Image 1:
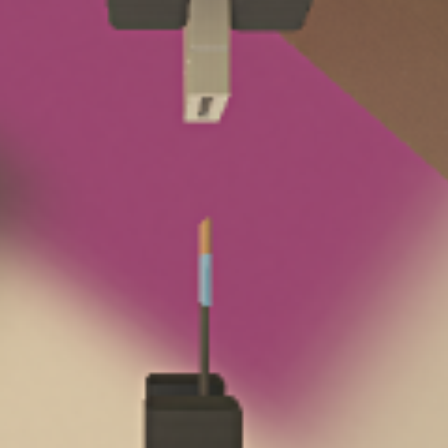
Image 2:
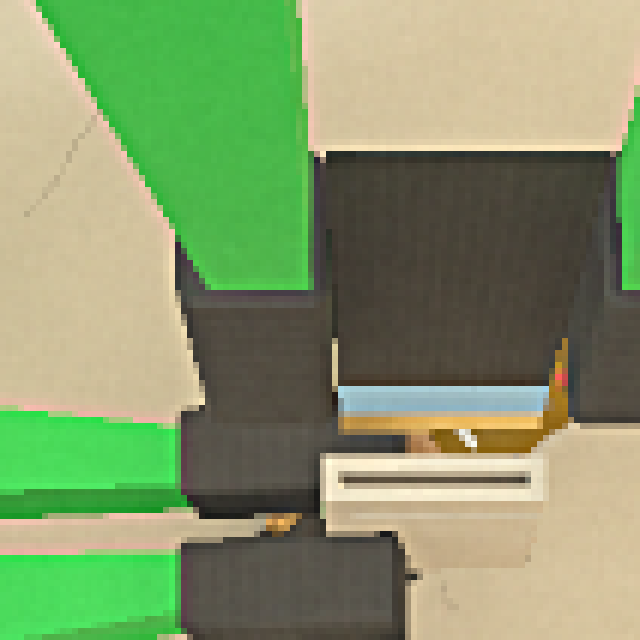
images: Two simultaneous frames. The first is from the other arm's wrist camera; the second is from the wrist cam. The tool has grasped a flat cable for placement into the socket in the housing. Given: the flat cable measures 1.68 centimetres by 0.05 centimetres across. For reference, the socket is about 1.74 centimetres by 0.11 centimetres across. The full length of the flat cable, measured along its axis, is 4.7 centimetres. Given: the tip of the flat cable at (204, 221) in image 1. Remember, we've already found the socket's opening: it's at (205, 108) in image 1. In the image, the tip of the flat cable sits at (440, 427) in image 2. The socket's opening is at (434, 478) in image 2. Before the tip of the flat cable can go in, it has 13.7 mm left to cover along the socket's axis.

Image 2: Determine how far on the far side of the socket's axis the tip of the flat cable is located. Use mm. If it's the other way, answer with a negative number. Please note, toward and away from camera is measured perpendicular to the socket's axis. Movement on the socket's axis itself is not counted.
0.0
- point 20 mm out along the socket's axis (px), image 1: (204, 274)
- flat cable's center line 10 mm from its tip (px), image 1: (204, 304)
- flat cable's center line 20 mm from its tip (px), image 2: (450, 334)
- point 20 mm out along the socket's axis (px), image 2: (443, 400)
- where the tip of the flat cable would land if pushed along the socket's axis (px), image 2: (434, 478)
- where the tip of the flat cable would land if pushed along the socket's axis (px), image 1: (205, 108)
